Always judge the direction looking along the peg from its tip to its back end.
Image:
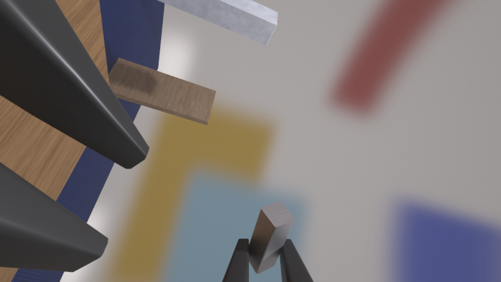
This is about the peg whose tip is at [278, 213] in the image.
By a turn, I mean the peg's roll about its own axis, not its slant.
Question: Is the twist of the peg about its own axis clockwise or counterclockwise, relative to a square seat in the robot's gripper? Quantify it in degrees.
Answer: 31° counterclockwise
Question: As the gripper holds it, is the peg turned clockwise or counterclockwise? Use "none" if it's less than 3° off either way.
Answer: Counterclockwise
